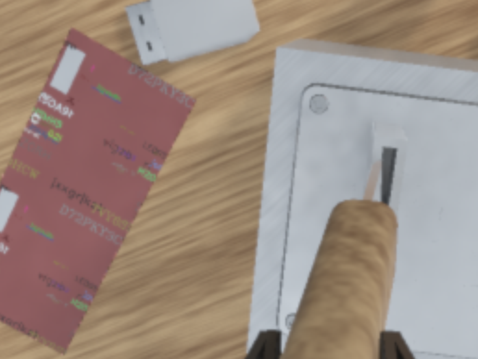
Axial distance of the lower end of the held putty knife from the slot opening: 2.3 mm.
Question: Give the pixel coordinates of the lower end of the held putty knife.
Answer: [379, 179]
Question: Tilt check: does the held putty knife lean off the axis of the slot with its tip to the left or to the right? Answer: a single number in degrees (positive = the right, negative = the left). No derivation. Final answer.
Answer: 6.6
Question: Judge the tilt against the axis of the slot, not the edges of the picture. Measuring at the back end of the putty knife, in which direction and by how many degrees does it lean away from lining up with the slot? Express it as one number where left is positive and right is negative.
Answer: +6.6°
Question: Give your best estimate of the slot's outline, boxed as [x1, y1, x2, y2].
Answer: [374, 146, 397, 210]
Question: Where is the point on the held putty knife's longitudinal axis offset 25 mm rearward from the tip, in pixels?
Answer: [368, 223]
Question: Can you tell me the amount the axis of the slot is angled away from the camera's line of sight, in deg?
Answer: 10.1
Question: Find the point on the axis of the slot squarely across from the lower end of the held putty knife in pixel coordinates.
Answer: [386, 180]
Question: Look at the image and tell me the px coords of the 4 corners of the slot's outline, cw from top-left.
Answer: [383, 146], [397, 148], [388, 210], [374, 208]
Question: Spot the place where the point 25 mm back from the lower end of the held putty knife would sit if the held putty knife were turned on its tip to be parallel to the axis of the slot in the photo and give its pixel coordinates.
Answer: [381, 199]
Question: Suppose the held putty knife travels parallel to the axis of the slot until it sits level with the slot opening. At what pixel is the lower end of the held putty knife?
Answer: [379, 178]
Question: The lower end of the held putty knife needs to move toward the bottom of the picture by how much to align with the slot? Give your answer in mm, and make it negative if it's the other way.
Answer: 0.2
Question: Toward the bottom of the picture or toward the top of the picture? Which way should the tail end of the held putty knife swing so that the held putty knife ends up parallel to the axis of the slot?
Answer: Up
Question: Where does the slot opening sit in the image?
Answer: [385, 178]
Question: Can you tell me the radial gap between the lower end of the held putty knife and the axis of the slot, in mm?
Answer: 1.7
